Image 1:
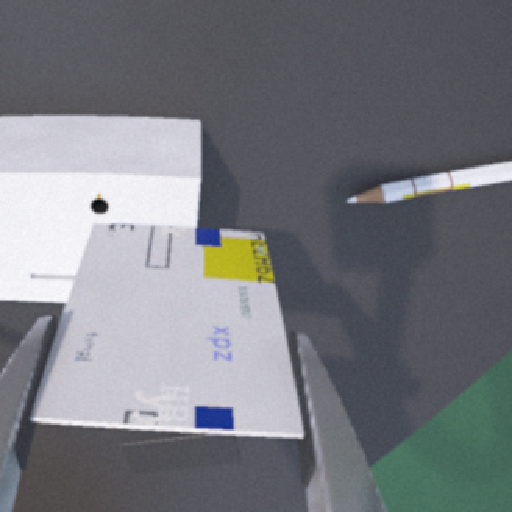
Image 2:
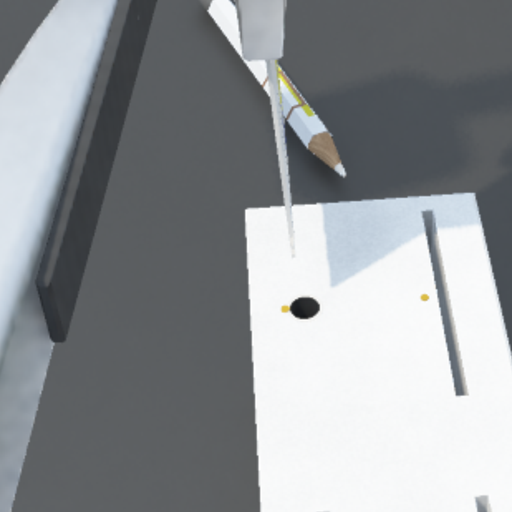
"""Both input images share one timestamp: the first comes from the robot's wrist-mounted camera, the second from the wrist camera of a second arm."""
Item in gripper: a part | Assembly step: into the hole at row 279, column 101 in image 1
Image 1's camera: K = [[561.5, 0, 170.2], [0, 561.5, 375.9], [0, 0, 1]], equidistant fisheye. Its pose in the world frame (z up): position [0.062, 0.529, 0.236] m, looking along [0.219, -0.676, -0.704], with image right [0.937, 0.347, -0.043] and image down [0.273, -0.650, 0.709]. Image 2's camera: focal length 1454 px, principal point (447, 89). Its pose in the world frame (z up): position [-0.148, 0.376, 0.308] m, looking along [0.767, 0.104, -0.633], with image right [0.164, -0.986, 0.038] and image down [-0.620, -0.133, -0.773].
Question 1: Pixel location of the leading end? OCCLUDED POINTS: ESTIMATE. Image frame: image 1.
(178, 227)

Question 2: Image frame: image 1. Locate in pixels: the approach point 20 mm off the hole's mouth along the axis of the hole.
(94, 312)

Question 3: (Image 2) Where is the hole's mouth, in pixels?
(443, 296)

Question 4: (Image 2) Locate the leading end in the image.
(286, 173)

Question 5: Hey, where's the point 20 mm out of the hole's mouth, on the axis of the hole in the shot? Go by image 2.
(447, 232)

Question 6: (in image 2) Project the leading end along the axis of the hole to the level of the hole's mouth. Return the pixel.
(288, 221)

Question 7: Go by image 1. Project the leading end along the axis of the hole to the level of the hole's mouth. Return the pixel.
(179, 205)

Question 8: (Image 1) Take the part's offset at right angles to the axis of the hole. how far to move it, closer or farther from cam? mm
farther, 36.2 mm

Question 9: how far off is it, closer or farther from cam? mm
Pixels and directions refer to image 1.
closer, 36.2 mm

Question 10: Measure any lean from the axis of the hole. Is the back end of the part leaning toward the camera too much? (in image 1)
Yes

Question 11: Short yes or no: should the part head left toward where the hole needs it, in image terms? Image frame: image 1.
Yes

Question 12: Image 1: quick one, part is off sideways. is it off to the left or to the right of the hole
to the right

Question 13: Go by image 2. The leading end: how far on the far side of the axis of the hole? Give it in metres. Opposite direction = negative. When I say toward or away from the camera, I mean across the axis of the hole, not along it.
0.0239

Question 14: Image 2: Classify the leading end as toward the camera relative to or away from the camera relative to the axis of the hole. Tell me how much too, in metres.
away, 0.0239 m
